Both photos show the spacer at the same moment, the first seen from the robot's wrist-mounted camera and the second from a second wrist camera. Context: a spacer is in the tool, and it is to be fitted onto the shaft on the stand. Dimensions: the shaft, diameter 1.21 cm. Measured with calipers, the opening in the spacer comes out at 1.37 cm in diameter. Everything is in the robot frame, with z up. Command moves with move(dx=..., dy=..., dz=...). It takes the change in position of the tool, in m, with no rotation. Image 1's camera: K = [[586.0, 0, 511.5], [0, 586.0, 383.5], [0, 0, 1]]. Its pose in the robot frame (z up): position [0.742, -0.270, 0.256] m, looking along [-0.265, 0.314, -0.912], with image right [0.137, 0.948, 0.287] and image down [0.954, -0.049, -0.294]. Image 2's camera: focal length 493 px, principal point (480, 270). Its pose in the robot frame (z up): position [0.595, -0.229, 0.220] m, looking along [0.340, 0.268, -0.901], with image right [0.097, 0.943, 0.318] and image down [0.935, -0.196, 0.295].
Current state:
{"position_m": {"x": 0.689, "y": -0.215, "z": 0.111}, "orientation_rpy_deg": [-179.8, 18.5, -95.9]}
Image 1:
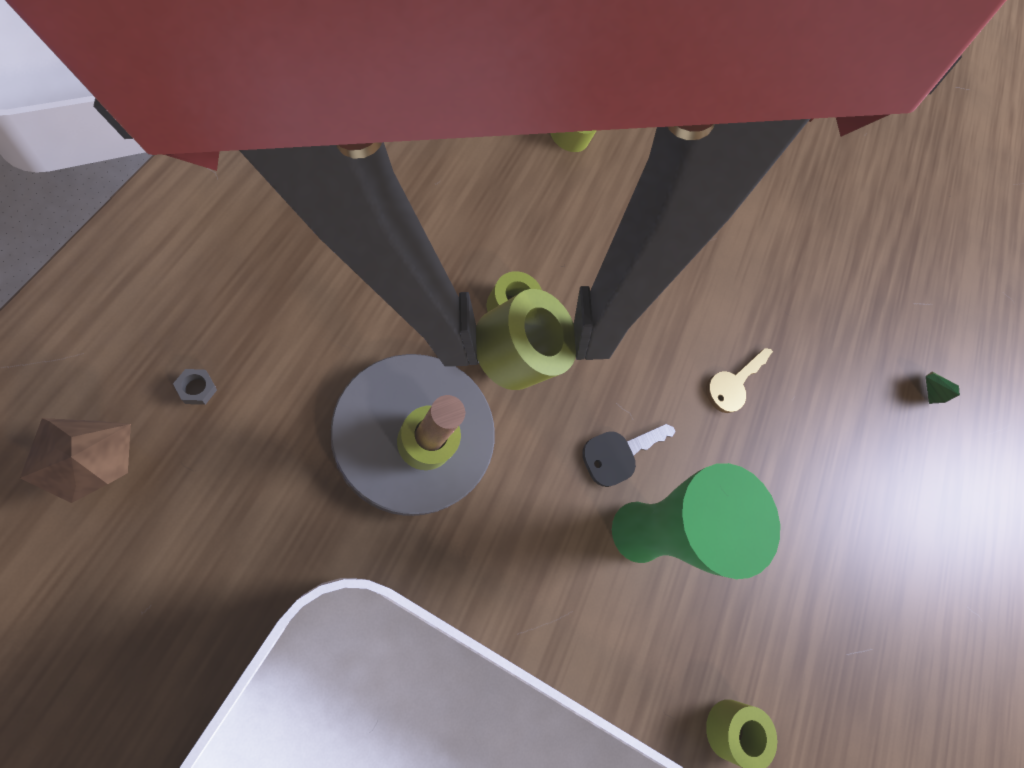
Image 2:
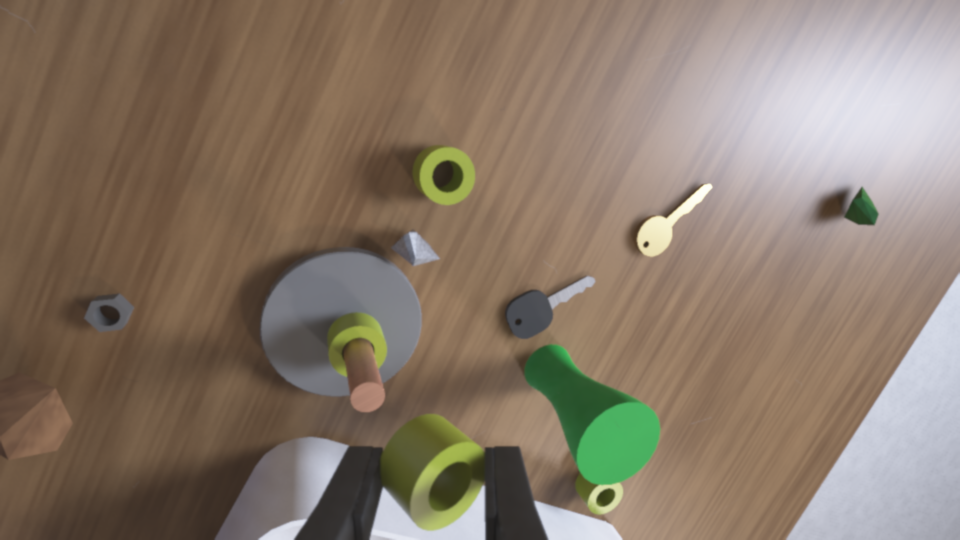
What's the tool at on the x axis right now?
0.689
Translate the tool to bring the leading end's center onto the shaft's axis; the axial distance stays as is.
move(dx=0.006, dy=-0.010, dz=0.000)
